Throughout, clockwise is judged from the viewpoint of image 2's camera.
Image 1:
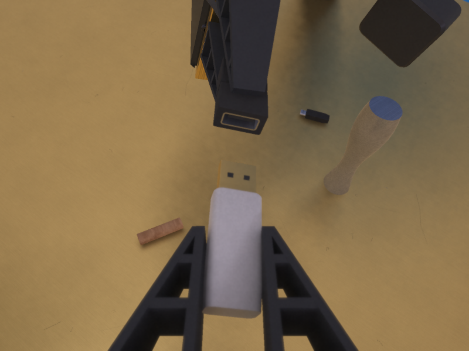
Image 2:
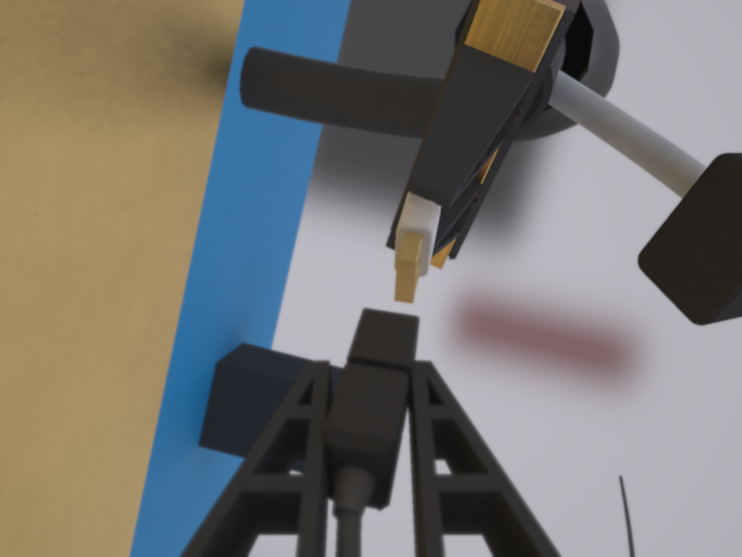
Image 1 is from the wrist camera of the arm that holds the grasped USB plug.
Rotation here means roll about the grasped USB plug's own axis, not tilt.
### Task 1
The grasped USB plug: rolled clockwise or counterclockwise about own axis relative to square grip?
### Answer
counterclockwise

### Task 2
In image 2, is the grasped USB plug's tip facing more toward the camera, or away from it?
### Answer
toward

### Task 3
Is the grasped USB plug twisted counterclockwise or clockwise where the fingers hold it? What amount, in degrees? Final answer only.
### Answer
13.9 degrees counterclockwise

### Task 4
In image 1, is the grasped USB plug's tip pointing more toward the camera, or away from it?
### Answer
away
